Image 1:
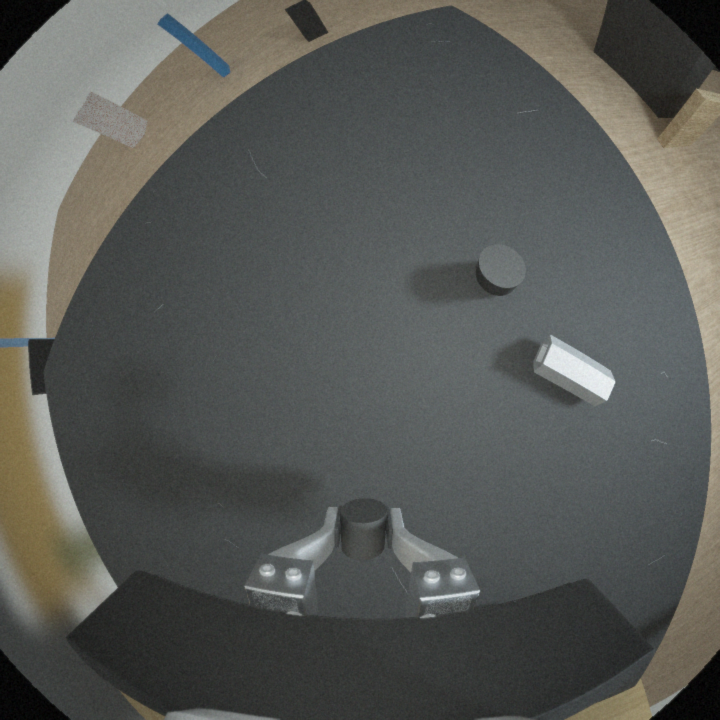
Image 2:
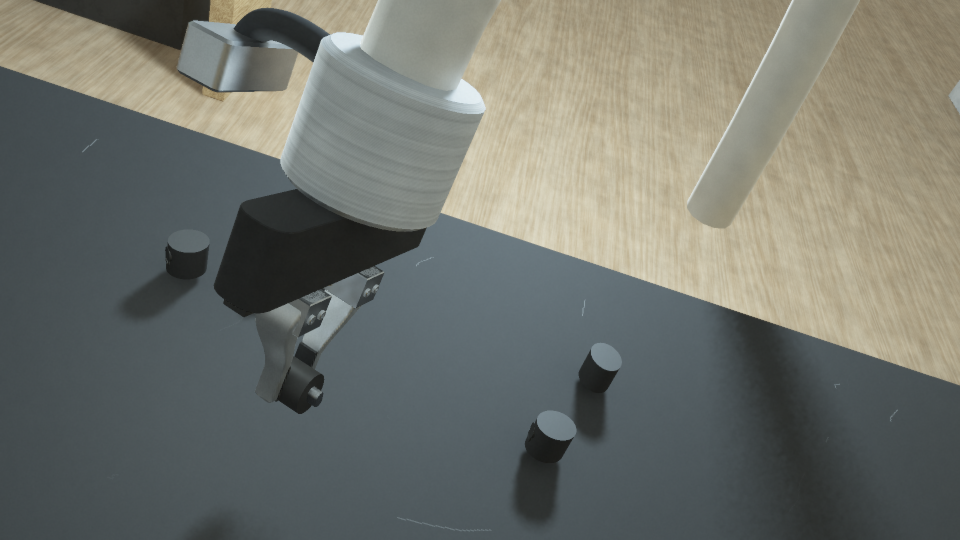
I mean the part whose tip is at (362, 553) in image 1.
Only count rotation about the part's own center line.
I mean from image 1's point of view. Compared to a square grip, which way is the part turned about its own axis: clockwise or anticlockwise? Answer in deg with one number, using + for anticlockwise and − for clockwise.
-16.9
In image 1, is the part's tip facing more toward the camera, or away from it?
Away
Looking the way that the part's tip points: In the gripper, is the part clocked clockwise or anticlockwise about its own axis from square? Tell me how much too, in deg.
Clockwise, 16.9°
